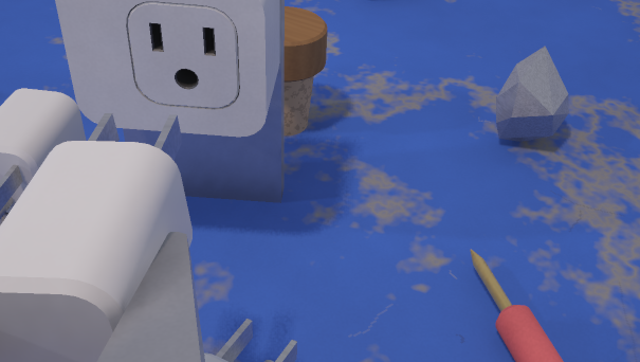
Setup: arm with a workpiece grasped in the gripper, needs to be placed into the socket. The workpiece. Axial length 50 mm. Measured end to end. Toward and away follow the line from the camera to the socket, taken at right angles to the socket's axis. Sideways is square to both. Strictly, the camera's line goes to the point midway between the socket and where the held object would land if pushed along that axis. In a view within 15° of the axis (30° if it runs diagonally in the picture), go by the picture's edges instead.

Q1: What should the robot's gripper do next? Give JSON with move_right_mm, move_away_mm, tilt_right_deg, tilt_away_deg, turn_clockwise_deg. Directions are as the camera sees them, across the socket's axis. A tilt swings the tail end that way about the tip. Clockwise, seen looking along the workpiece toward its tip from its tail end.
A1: {"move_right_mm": -1.3, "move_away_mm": 1.8, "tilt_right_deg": 1, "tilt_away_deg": -1, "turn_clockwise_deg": 4}
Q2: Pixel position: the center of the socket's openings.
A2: [184, 58]
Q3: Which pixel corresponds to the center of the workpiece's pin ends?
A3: [149, 147]
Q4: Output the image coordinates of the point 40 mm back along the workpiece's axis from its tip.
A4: [74, 298]
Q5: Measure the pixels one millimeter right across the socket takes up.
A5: 4.2
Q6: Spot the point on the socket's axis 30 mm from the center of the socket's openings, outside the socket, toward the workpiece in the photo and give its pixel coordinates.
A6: [152, 126]
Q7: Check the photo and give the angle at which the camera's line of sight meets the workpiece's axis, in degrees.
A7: 41 degrees
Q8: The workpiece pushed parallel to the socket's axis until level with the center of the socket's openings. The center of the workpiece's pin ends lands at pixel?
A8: [192, 55]
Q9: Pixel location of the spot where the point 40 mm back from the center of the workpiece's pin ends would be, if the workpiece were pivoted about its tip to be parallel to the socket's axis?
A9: [80, 296]
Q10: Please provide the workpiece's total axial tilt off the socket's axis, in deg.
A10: 2 degrees
